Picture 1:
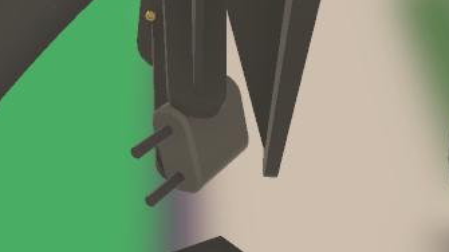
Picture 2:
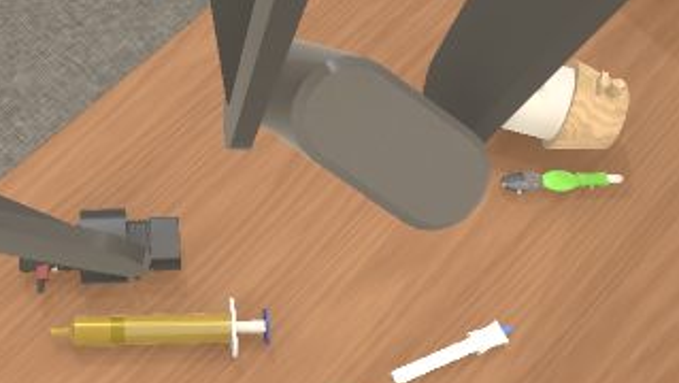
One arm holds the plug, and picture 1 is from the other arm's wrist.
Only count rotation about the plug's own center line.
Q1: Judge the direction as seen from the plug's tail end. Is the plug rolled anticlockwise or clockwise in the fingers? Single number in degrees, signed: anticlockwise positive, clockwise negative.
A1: -31
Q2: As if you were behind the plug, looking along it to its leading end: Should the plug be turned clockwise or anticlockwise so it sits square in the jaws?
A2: anticlockwise
